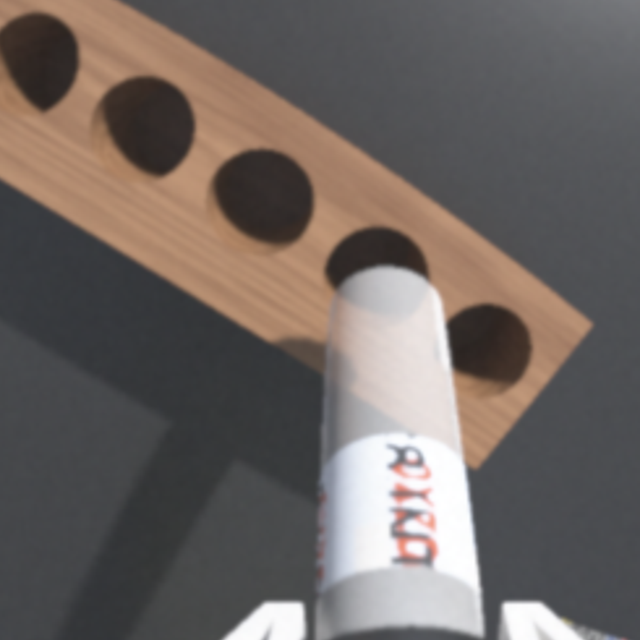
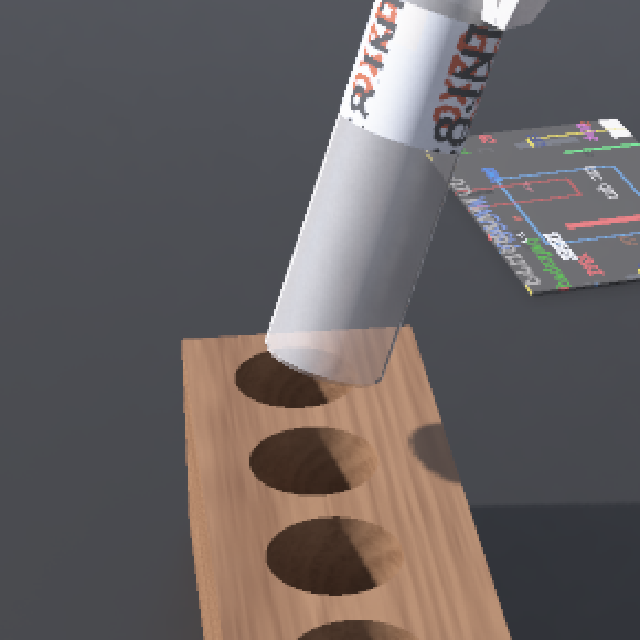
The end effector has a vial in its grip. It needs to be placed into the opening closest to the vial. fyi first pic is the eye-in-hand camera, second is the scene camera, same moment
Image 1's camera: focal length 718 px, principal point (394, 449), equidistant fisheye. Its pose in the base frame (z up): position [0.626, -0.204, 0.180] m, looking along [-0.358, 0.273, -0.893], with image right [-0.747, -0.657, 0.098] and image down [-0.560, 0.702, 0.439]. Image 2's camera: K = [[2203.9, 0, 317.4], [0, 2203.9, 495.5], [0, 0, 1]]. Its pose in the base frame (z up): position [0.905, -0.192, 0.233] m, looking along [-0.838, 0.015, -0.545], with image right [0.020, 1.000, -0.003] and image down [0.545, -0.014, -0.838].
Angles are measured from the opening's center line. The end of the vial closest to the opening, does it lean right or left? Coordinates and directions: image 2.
It leans left.

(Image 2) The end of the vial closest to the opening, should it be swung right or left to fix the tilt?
It should be swung right.
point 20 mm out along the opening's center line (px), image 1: (385, 303)
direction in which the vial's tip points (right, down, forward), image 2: [-0.31, 0.89, 0.33]
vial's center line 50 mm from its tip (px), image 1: (395, 545)
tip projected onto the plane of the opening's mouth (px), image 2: (322, 455)
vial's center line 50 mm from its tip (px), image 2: (421, 67)
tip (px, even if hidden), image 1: (385, 311)

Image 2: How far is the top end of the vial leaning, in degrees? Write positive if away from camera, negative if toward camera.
+13°

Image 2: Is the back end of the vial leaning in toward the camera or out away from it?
away
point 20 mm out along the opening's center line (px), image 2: (313, 354)

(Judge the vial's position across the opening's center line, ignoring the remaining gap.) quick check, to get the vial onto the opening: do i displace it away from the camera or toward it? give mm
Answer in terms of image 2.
toward the camera, 1.7 mm

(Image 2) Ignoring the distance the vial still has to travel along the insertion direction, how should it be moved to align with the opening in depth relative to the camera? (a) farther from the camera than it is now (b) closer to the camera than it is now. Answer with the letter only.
b
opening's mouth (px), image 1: (376, 278)
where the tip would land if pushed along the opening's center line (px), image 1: (377, 289)
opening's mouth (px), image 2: (313, 460)
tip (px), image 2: (322, 364)

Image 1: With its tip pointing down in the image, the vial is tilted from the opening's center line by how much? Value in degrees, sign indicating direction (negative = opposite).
-22
